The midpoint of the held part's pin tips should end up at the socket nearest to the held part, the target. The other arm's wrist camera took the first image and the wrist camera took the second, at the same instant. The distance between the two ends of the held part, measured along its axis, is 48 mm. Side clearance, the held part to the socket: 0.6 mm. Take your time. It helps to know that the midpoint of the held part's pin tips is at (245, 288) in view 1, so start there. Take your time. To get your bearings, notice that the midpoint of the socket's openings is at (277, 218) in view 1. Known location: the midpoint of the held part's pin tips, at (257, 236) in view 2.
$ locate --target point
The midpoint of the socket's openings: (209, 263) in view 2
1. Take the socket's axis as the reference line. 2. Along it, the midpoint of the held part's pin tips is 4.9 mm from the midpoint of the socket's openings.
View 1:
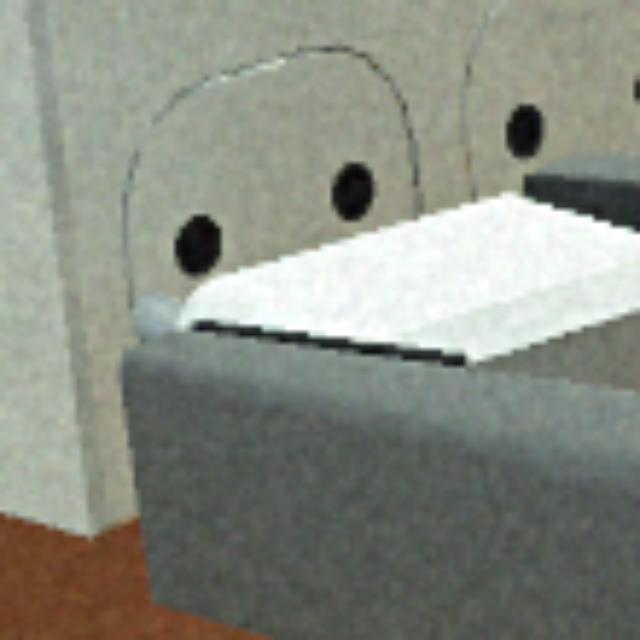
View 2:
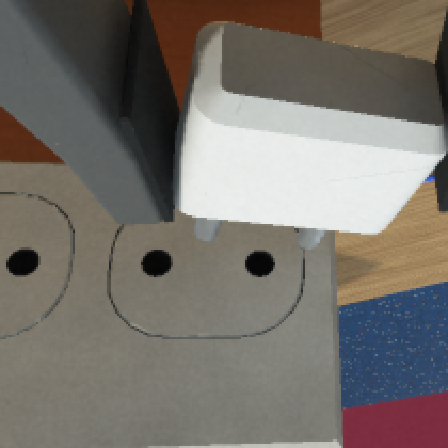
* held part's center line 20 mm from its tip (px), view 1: (366, 334)
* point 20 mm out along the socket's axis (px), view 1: (432, 242)
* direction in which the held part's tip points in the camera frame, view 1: [-0.54, -0.03, 0.84]
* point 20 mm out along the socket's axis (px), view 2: (203, 214)
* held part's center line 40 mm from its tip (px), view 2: (319, 109)
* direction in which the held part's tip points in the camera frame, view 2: [-0.34, 0.49, 0.80]
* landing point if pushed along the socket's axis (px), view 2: (257, 247)
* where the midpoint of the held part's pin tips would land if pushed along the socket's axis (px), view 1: (208, 281)
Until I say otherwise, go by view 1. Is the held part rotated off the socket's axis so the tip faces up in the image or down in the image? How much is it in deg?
up, 5.4 degrees
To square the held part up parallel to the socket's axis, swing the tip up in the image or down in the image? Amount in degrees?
down, 5.4 degrees
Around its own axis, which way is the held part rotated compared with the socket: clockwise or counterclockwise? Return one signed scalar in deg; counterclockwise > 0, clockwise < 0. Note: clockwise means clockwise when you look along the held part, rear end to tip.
0.7
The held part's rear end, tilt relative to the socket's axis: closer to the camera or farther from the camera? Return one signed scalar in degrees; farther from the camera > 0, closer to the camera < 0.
-10.3
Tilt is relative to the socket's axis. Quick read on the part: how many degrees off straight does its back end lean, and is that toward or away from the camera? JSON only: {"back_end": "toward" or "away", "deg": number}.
{"back_end": "toward", "deg": 10.3}
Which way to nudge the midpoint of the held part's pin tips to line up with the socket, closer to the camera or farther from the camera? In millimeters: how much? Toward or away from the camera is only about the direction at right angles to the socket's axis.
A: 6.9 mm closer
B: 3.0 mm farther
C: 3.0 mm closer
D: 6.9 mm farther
D
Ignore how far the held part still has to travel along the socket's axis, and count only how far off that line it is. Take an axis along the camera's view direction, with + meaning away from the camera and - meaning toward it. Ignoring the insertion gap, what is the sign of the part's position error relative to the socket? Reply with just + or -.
-
